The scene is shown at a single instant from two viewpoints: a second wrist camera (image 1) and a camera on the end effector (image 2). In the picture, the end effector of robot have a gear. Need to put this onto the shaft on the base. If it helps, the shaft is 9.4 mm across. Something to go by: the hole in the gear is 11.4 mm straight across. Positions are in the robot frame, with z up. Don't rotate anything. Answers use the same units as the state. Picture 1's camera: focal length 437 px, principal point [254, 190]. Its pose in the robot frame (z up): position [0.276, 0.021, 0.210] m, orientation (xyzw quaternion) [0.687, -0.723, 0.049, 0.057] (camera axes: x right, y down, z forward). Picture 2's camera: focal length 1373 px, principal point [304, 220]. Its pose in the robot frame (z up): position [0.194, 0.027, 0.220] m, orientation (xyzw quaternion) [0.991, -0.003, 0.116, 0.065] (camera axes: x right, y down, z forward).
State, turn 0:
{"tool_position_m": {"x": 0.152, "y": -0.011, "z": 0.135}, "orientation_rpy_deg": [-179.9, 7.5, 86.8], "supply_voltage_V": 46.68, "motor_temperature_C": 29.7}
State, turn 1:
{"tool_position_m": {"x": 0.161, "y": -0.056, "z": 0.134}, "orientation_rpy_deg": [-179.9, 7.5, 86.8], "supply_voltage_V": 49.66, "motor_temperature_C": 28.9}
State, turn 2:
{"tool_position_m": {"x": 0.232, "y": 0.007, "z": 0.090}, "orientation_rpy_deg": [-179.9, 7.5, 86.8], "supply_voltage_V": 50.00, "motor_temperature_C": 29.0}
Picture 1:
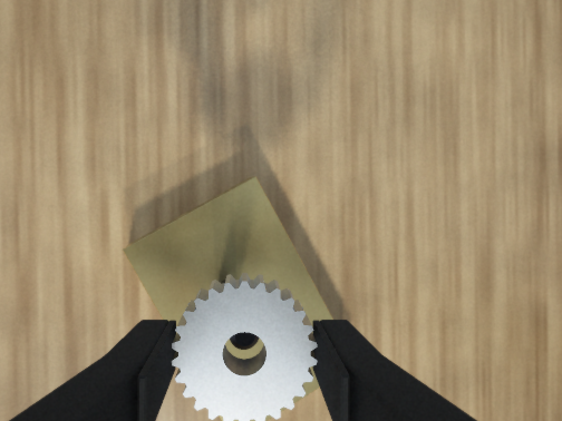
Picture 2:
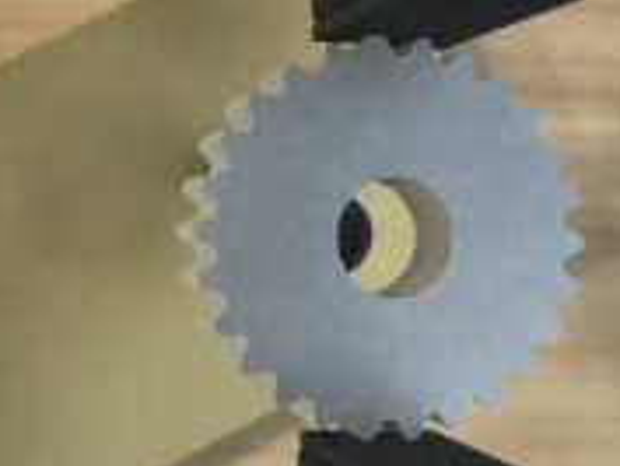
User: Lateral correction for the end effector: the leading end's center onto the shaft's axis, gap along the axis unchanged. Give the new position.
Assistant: {"x": 0.231, "y": 0.006, "z": 0.090}
